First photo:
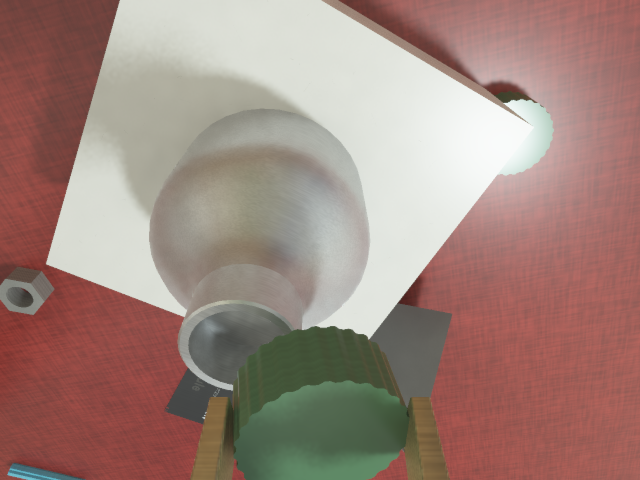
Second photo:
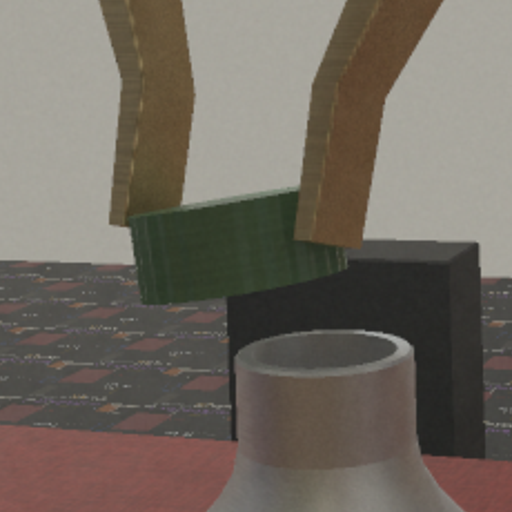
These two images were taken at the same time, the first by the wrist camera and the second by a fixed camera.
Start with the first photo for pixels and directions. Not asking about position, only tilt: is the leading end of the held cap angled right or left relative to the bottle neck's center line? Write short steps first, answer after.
Leading end at [313, 386]
10 mm back along its center line: [319, 419]
If it were straight, that would be at [312, 419]
The difference has a component of 7.1 px right
At about 4.26 px/mm, that's 7.1 / 4.26 = 1.7 mm
Its rear end leans asin(1.7 / 10) = 10° that way, so its leading end points left
So: left

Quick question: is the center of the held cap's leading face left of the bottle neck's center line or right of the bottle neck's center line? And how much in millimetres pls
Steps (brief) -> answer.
Leading end at [313, 386], bottle neck at [239, 350]
Gap along the axis ≈ 10.1 mm
Pushed straight on, it lands at [313, 357]
Its miss has a component of 74.7 px right
Scale that way ≈ 3.73 px/mm
Offset = 74.7 / 3.73 = 20.0 mm
So: right, 20.0 mm
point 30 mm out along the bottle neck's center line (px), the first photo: [218, 450]
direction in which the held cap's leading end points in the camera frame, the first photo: [-0.17, -0.52, 0.84]
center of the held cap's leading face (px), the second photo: [245, 284]
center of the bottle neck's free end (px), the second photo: [324, 350]
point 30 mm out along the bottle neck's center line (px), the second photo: [319, 188]
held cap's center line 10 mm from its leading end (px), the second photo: [237, 232]
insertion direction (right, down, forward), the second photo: [0.03, 1.00, 0.03]
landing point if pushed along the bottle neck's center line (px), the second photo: [247, 336]
